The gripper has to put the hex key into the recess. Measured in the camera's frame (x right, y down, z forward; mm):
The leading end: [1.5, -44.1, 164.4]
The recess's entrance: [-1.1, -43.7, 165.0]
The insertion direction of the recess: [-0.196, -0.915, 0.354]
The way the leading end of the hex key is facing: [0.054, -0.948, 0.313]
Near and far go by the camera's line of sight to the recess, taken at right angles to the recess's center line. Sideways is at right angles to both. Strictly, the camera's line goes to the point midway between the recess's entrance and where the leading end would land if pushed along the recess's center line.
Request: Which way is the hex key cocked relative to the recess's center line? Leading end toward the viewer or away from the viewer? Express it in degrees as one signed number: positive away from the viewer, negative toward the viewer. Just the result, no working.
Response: -1

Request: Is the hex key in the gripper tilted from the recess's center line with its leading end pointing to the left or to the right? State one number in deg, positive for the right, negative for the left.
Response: 15

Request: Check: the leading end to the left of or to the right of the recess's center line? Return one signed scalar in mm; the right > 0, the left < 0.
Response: 2.7
